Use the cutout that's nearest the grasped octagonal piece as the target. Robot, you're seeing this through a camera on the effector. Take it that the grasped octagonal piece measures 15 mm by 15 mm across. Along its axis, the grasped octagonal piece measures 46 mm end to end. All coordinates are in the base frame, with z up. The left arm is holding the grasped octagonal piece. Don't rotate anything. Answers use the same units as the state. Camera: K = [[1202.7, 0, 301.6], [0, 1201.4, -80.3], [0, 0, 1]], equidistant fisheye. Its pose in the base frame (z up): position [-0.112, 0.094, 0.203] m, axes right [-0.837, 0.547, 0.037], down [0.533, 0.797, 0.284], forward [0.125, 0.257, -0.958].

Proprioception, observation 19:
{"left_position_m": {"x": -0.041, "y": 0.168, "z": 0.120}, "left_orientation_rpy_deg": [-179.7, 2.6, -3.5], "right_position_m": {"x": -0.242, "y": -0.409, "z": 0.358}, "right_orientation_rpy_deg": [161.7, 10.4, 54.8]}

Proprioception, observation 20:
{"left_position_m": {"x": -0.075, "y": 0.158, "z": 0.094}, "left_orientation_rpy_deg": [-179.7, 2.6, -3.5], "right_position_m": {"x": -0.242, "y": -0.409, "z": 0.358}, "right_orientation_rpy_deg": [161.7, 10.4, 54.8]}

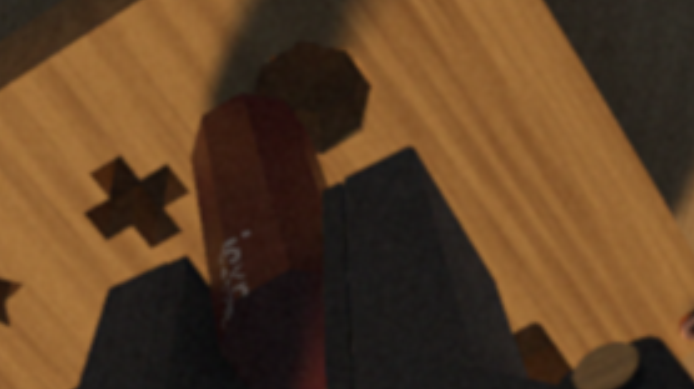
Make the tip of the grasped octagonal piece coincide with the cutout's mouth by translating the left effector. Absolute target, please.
{"x": -0.085, "y": 0.158, "z": 0.091}

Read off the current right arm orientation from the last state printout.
[161.7, 10.4, 54.8]

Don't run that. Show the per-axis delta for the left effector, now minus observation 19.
{"x": -0.034, "y": -0.010, "z": -0.026}
